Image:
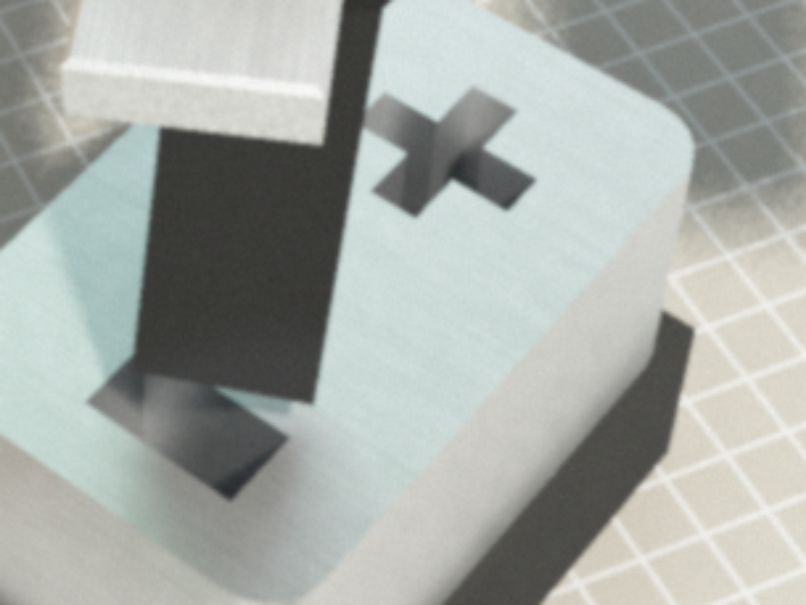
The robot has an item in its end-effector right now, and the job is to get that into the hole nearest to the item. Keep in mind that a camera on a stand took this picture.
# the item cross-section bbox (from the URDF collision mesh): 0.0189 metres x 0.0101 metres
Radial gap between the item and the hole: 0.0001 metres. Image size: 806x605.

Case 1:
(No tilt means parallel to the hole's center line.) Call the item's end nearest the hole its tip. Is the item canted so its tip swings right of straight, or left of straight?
Left

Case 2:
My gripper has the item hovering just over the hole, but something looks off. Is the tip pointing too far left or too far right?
Too far left.

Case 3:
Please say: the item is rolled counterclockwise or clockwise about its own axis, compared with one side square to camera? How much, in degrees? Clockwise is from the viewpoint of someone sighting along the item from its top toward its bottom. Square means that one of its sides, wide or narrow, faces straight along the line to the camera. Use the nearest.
0.8° clockwise

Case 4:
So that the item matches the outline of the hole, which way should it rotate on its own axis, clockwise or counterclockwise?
clockwise

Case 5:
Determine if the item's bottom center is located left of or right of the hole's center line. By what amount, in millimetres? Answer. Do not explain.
3.9 mm right

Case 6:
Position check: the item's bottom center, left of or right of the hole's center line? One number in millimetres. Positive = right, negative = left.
3.9

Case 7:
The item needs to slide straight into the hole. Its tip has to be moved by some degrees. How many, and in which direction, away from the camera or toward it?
4.9 degrees, away from the camera.

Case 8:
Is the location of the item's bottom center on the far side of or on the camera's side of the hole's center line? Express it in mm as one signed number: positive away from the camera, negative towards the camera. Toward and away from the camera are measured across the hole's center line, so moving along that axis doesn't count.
3.0

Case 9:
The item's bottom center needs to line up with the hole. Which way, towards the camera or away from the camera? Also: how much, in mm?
3.0 mm towards
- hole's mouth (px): [186, 419]
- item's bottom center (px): [228, 351]
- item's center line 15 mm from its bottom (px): [242, 252]
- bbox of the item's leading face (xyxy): [130, 299, 324, 405]
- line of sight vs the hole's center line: 35.3°
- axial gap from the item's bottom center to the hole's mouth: 8.4 mm
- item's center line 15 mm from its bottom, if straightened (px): [233, 261]
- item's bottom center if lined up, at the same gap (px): [188, 372]
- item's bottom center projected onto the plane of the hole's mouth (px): [225, 399]
